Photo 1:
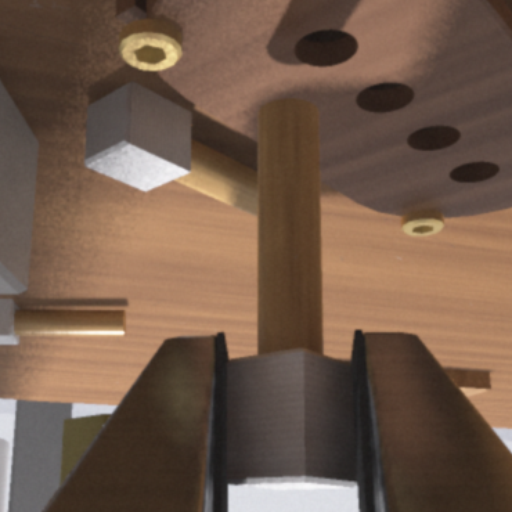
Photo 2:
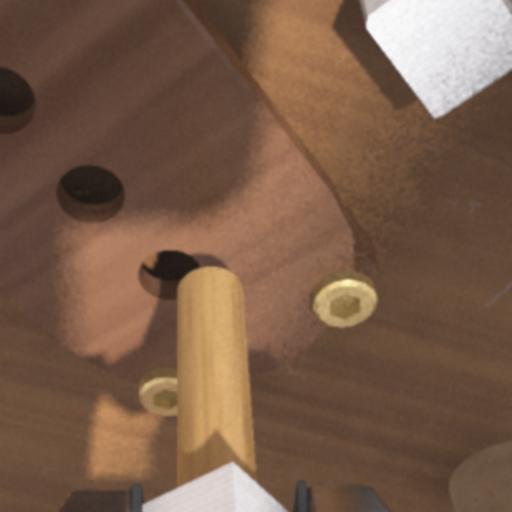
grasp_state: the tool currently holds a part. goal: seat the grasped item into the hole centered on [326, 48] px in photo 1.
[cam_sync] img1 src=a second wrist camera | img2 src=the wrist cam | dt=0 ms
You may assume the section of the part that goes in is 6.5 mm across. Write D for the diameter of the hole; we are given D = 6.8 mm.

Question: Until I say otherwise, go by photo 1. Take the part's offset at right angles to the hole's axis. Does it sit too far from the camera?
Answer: Yes.
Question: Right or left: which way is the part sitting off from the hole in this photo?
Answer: left
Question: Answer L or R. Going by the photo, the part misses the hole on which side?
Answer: L
